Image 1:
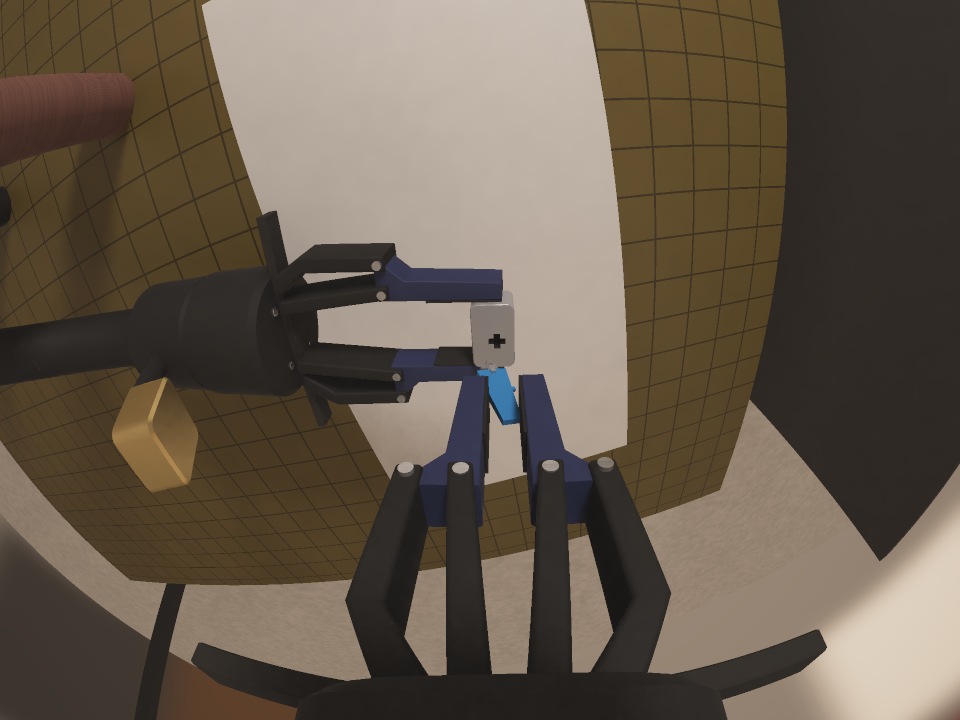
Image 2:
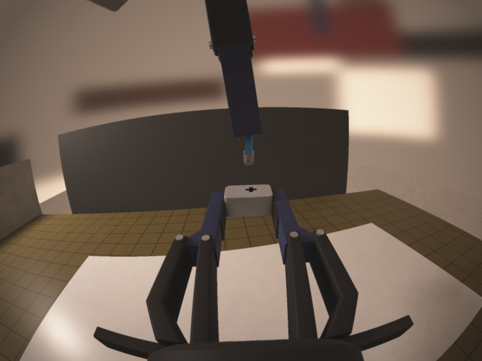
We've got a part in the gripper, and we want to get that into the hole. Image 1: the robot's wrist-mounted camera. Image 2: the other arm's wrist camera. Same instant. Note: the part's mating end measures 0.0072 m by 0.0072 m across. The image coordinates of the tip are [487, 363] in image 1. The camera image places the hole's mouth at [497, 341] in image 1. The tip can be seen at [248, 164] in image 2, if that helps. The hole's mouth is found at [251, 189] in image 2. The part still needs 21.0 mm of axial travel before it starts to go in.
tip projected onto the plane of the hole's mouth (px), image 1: [487, 339]
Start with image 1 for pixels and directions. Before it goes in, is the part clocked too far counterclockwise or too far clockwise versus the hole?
clockwise
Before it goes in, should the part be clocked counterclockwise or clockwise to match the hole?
counterclockwise
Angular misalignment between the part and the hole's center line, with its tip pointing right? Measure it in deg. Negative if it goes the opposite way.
-16
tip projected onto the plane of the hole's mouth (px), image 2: [249, 192]
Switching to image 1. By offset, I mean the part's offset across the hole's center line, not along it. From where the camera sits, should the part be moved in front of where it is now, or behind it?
behind
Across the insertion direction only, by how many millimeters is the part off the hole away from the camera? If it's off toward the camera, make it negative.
-0.9 mm
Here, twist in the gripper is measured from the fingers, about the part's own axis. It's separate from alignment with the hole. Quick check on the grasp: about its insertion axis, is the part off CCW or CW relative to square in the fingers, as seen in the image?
CW
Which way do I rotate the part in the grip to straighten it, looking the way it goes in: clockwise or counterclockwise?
counterclockwise
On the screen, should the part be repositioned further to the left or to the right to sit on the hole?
It should be repositioned further to the right.
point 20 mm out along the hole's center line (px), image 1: [497, 364]
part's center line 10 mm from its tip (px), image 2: [249, 150]
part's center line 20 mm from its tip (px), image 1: [499, 393]
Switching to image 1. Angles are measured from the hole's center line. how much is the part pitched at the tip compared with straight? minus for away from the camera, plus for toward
+3°
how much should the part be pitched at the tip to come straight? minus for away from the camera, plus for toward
-3°
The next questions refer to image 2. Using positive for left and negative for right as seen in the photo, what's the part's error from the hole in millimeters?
+1.1 mm
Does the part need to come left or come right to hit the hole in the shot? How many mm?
Right, 1.1 mm
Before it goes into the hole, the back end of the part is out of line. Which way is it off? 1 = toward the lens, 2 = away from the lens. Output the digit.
2
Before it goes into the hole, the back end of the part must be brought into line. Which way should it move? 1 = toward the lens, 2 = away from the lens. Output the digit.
1
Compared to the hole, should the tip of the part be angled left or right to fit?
Right.
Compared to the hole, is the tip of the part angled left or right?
Left.
